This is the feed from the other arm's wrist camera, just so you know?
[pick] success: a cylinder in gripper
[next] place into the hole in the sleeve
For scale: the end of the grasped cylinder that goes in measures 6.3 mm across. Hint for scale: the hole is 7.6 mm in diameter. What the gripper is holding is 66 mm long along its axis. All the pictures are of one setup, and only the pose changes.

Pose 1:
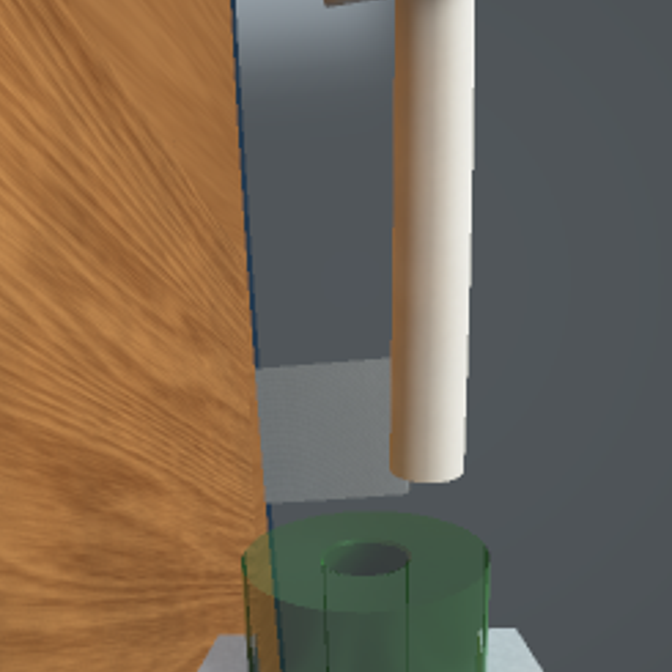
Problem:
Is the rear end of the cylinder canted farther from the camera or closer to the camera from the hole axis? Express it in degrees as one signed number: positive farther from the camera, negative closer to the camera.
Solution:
-2
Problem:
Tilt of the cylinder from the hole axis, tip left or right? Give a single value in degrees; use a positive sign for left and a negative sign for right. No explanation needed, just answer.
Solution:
2
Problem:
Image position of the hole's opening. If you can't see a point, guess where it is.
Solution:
[365, 556]

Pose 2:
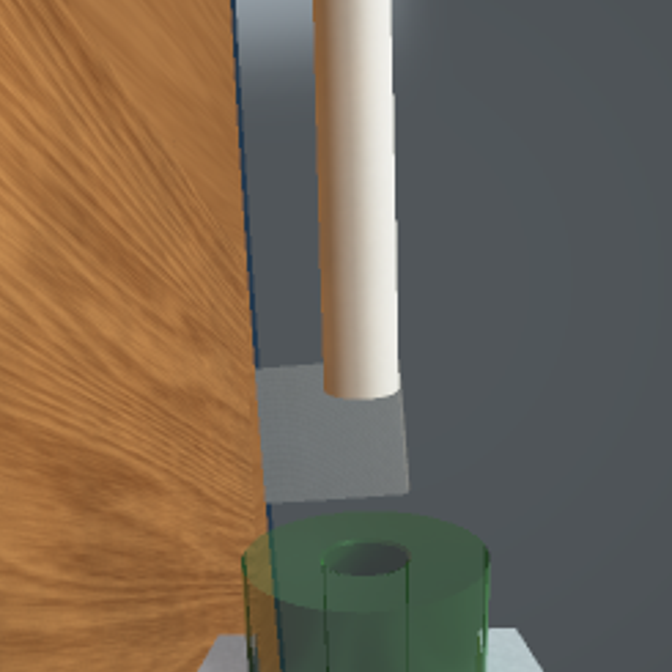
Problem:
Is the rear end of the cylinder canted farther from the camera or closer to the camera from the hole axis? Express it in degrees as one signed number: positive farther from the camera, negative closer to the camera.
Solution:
0
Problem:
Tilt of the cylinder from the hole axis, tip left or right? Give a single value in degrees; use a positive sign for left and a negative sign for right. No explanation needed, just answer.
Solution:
0
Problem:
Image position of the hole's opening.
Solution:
[365, 556]

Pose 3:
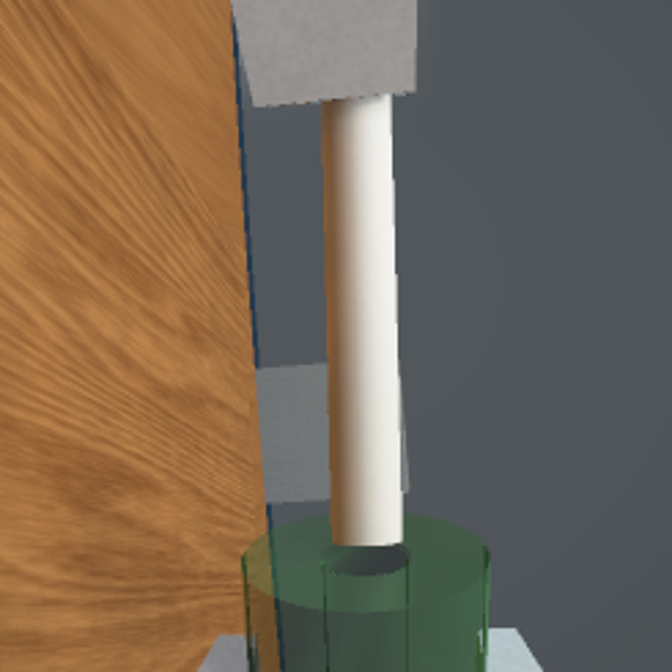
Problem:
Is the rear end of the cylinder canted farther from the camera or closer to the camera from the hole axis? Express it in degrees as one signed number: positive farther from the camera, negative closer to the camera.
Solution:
15
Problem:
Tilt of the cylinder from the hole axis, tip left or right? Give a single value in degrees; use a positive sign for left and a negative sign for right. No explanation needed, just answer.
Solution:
0
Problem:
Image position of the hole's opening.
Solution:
[365, 556]

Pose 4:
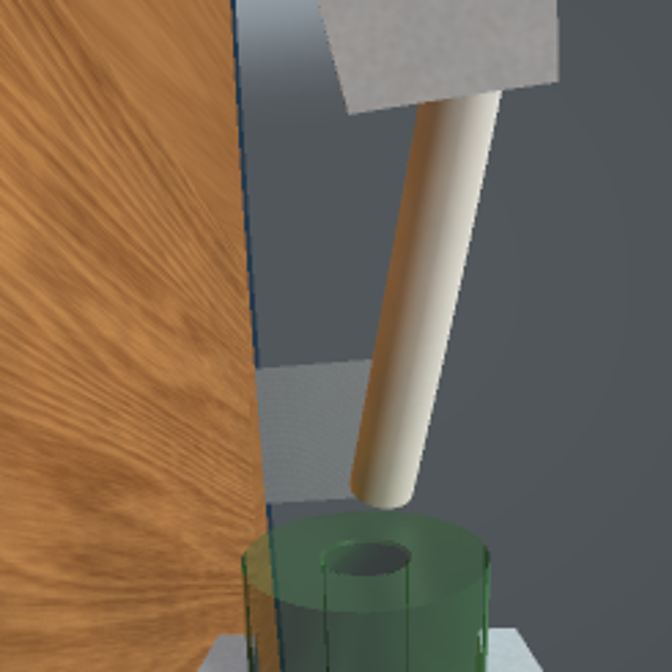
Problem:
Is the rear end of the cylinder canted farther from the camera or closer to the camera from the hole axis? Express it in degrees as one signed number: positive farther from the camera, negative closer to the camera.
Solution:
-20
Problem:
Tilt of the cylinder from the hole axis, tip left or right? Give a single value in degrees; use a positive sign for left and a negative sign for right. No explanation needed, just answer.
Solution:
10
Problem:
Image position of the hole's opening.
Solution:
[365, 556]

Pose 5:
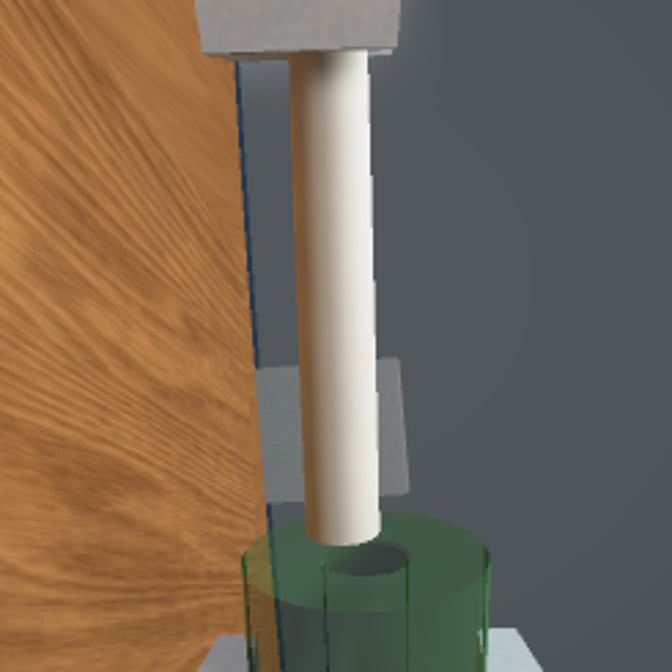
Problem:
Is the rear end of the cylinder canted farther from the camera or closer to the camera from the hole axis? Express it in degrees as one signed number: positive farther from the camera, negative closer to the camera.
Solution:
0
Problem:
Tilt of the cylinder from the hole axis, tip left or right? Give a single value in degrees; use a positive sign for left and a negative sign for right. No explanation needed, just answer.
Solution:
0
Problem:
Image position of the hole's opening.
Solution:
[365, 556]

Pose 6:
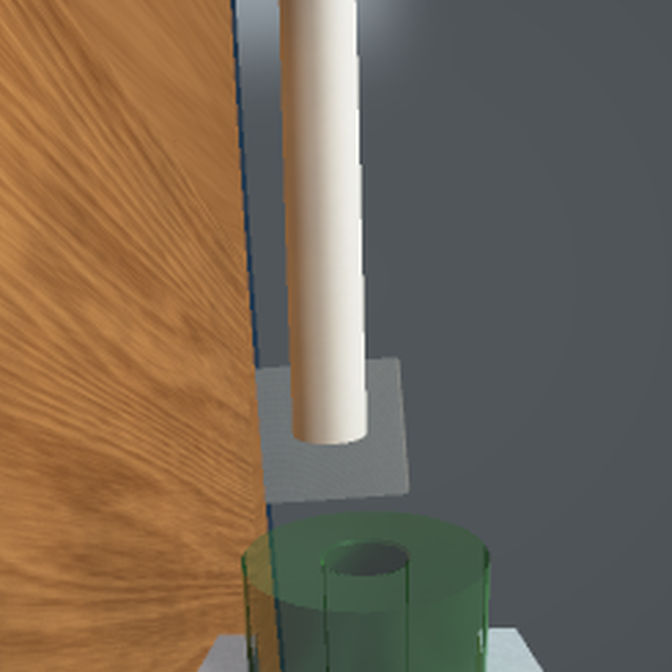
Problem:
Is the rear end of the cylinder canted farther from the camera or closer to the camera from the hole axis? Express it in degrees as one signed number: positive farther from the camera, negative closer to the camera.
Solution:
1
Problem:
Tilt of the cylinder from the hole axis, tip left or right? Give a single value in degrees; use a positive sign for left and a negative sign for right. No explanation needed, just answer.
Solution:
0
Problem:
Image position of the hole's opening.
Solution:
[365, 556]

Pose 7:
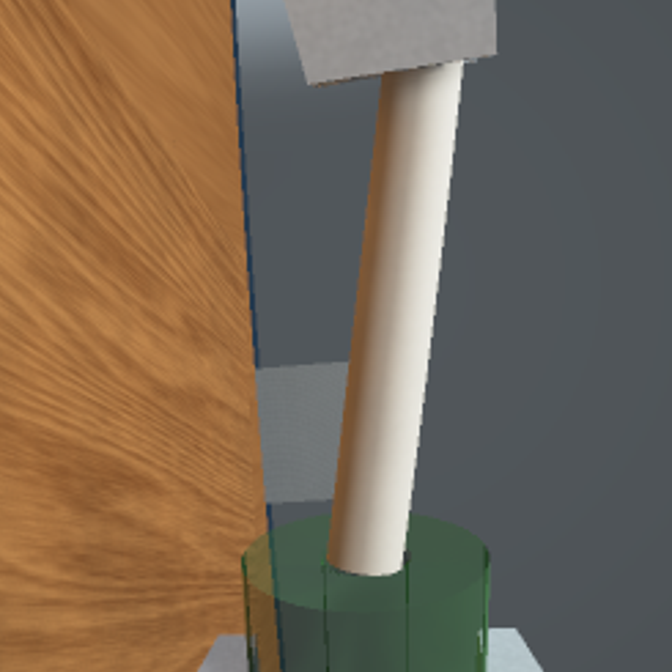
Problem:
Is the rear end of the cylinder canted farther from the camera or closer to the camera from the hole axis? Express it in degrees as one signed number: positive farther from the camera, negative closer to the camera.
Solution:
5
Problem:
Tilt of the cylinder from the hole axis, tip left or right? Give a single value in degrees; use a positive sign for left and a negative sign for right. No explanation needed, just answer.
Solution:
8
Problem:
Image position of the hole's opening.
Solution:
[365, 556]

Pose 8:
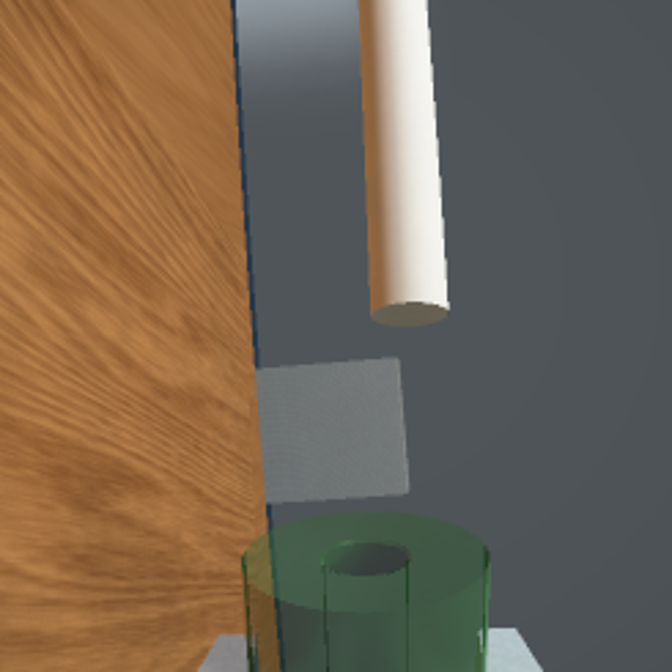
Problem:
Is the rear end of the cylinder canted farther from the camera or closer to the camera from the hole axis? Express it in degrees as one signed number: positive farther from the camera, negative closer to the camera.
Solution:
30
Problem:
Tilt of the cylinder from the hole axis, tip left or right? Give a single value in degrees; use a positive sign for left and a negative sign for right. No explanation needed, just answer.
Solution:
-1
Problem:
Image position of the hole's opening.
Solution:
[365, 556]
